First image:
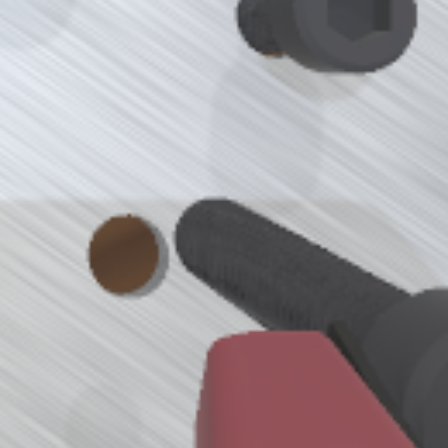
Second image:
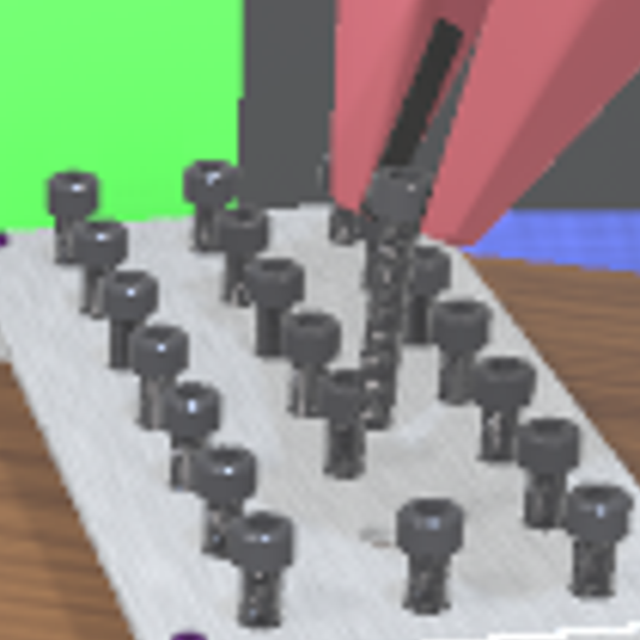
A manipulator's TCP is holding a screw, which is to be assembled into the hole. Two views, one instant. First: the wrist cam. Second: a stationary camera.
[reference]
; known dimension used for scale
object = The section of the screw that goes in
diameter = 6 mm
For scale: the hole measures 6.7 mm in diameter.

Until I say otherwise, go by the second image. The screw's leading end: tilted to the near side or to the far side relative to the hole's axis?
Near side
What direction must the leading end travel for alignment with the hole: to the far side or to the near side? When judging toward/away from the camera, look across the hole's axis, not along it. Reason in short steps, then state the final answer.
The second image: leading end at [371, 423], hole at [384, 535]
The first image: leading end at [214, 238], hole at [128, 256]
Let g be the gap along the axis, d the offset away from the second image's camera, and s the offset to the right in the second image
s ≈ -2.4 mm
In the second image it looks 15.5 mm out along the axis: 0.91 g + 0.41 d = 15.5
In the first image it looks 4.9 mm out along the axis: 0.33 g + 0.84 d - 0.44 s = 4.9
Solving: g = 18.2 mm, d = -2.6 mm
Final answer: Far side
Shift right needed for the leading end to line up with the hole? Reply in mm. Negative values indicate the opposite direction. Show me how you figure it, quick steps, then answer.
Leading end at [371, 423], hole at [384, 535]
Gap along the axis ≈ 18.2 mm
Pushed straight in, it lands at [366, 542]
Its miss has a component of 17.2 px left
Scale that way ≈ 7.0 px/mm
Offset = 17.2 / 7.0 = 2.5 mm
Final answer: 2.5
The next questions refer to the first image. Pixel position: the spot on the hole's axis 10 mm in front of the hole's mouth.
[172, 274]
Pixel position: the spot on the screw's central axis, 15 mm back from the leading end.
[308, 297]
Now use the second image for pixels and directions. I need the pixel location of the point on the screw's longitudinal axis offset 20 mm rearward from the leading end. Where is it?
[390, 286]
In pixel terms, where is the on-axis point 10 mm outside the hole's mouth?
[387, 470]
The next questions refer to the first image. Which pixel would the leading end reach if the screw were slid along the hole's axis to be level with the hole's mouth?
[129, 212]
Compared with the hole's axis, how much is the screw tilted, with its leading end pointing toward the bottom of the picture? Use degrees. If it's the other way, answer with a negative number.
-6
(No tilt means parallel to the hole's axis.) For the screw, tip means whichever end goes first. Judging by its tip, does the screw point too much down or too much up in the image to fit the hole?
up
